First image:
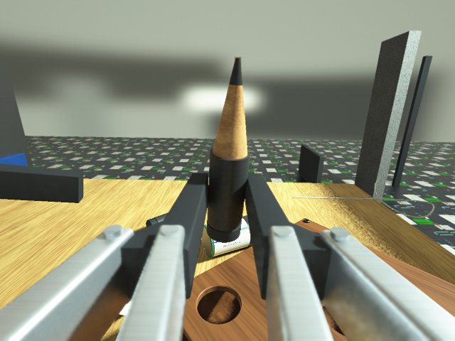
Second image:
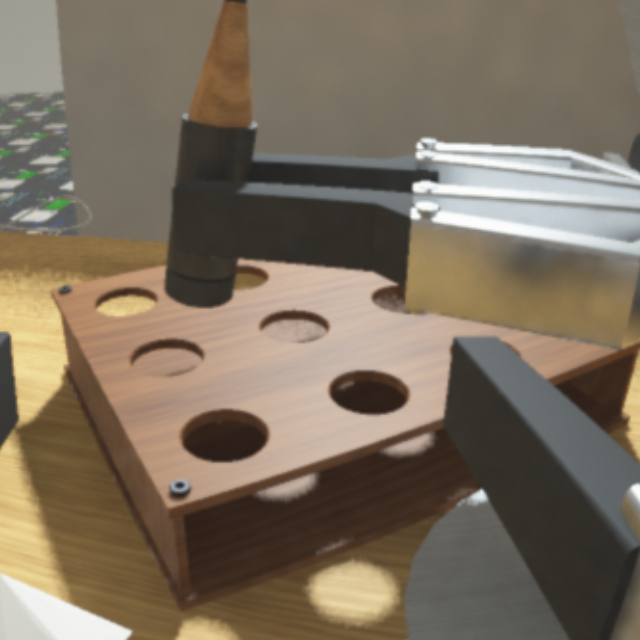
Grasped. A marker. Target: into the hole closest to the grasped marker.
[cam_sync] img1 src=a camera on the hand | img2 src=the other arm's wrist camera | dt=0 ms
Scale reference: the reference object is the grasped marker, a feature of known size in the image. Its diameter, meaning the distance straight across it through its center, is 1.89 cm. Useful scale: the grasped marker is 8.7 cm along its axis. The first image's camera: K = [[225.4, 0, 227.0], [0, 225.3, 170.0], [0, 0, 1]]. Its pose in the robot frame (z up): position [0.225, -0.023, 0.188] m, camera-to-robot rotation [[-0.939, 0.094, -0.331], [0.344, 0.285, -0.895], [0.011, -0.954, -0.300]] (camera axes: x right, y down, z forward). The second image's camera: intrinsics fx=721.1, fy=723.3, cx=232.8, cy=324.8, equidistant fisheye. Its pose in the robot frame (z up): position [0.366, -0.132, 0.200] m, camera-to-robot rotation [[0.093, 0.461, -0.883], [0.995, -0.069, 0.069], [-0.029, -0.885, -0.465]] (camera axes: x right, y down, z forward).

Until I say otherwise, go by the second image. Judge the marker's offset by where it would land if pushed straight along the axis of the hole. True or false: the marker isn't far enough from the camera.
False
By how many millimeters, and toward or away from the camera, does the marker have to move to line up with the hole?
4.3 mm toward the camera.
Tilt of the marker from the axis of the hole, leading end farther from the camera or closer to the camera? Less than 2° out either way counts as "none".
none
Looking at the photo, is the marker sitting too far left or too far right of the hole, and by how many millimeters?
Too far left, 5.4 mm
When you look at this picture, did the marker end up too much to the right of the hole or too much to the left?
left
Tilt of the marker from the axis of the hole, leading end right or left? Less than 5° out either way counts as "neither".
left
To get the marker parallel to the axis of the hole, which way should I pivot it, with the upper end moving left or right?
left
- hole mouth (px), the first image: (218,302)
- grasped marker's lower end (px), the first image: (223,231)
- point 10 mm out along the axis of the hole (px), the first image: (218,289)
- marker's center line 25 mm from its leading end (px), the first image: (226,193)
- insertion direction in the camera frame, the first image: [-0.01, 0.95, 0.30]
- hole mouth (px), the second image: (224,434)
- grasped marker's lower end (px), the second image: (198,294)
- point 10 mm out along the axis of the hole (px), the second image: (223,406)
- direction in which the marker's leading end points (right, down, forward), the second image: [-0.13, 0.89, 0.44]
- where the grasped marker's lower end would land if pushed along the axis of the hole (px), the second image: (205,427)
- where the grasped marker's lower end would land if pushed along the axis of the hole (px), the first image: (223,293)
